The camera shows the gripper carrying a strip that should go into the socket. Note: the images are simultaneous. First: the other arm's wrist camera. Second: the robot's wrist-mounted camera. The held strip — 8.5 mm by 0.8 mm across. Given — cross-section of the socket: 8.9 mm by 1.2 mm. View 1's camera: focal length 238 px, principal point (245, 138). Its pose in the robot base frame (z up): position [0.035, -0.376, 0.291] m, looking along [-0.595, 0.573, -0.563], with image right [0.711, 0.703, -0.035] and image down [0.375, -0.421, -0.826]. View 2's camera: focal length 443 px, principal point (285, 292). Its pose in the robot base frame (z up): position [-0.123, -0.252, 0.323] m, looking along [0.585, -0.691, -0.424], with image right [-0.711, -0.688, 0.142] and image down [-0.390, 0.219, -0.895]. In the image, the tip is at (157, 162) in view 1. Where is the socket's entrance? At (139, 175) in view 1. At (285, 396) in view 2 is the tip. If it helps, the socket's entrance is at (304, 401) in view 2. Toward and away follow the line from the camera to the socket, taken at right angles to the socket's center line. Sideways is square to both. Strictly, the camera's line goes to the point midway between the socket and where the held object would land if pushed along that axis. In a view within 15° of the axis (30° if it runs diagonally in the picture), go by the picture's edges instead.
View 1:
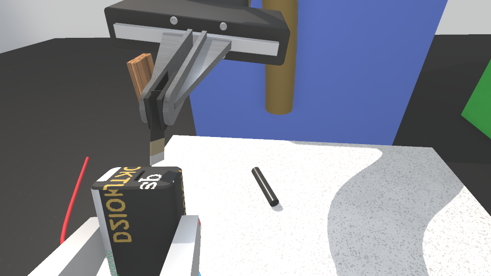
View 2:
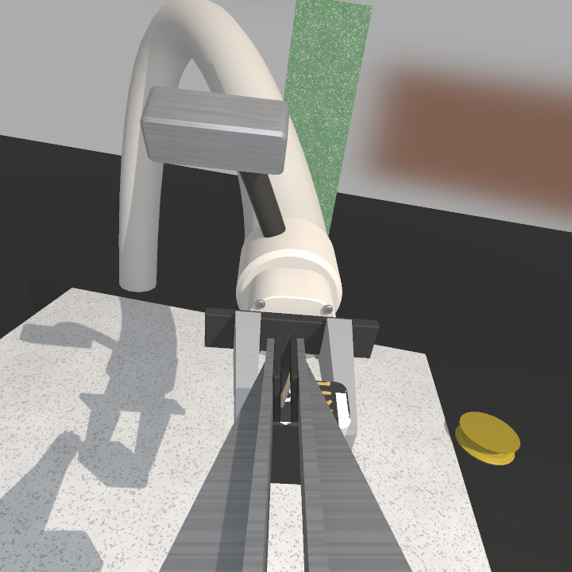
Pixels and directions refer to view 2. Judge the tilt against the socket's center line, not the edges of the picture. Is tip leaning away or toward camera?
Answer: away
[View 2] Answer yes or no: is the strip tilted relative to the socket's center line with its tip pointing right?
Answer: Yes
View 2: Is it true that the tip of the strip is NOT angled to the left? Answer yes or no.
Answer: yes
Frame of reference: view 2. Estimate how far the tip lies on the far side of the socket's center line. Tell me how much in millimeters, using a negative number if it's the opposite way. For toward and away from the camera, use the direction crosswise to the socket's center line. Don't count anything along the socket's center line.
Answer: -3.3
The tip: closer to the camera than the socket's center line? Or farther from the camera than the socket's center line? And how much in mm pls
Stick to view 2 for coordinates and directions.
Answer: 3.3 mm closer
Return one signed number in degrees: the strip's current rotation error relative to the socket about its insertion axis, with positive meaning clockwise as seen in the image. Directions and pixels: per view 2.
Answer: 18.5
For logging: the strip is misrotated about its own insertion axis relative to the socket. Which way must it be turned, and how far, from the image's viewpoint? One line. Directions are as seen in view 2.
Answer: counterclockwise 18.5 degrees
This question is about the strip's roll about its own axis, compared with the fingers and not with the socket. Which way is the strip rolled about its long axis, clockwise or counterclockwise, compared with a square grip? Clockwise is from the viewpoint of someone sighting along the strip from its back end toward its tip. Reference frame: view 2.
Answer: Clockwise
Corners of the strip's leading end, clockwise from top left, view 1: (149, 165), (162, 159), (164, 159), (151, 165)
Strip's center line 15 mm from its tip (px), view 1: (157, 127)
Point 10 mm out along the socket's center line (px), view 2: (308, 384)
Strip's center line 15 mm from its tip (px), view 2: (285, 372)
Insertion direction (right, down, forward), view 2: [-0.11, 0.74, 0.66]
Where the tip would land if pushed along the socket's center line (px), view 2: (284, 405)
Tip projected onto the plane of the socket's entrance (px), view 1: (158, 172)
